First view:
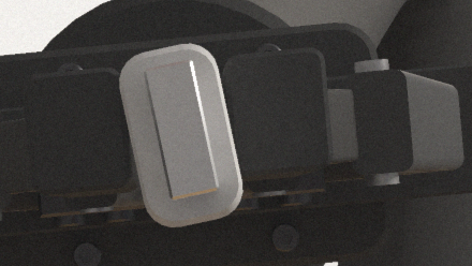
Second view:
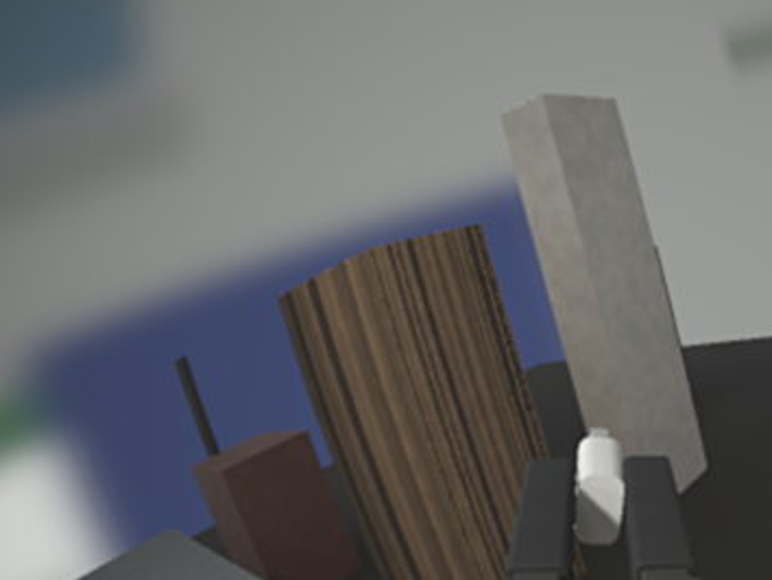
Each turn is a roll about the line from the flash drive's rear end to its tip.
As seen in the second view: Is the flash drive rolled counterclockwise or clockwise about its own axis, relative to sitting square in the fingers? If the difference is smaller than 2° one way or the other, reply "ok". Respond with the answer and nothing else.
clockwise
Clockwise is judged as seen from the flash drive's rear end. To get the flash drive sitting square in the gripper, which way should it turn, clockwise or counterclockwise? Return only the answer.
counterclockwise
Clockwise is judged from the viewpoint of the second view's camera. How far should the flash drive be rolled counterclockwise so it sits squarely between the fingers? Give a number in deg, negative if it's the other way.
6.8
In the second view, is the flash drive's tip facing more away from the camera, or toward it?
away
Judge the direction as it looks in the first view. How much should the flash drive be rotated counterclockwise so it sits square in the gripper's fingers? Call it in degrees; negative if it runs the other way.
-6.8
